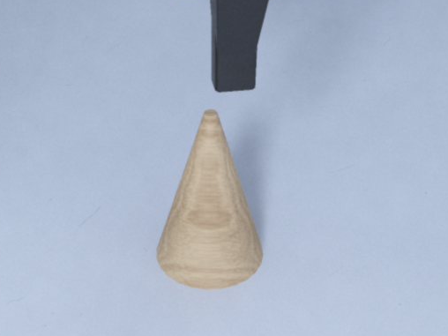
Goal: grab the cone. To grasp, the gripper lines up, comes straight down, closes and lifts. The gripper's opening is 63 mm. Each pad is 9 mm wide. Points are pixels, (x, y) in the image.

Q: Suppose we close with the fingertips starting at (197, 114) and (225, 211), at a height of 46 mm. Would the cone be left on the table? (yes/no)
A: no
